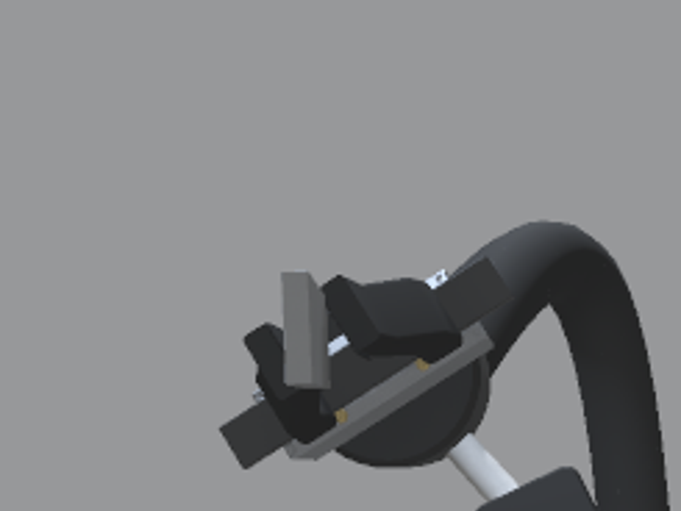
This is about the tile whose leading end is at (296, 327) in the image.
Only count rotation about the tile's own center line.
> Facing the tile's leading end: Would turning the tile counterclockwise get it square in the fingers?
Yes
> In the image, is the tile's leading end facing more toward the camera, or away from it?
Toward
